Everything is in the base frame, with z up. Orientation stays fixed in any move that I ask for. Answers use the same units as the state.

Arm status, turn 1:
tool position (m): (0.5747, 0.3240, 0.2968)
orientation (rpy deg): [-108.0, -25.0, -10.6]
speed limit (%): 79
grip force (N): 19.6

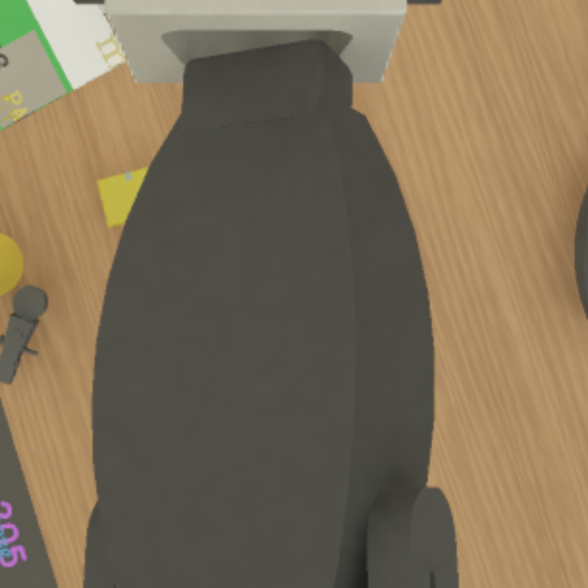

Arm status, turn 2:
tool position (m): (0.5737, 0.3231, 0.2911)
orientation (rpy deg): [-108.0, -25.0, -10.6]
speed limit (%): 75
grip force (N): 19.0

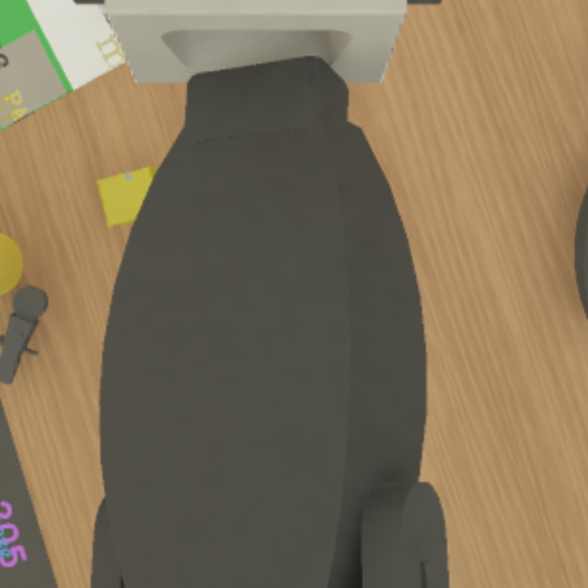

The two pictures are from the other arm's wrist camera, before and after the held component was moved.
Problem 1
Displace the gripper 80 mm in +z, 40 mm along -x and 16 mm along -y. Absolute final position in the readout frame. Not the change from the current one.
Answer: (0.5337, 0.3071, 0.3711)

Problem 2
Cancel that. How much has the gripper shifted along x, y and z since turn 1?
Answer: (-0.0010, -0.0009, -0.0057)
